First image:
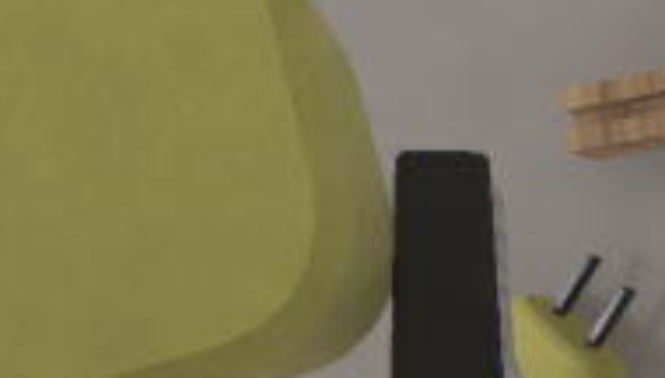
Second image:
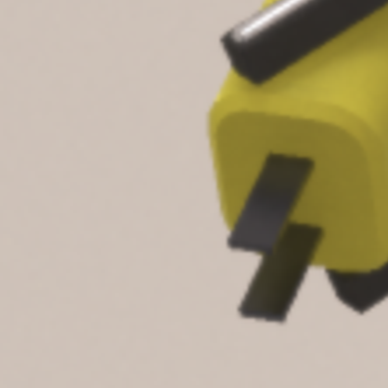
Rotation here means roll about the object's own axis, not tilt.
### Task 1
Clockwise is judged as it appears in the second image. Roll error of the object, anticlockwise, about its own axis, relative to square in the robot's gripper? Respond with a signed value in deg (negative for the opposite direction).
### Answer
-17
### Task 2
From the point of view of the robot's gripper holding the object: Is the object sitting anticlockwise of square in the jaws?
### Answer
yes
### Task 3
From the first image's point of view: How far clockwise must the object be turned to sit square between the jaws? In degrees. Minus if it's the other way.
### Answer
17
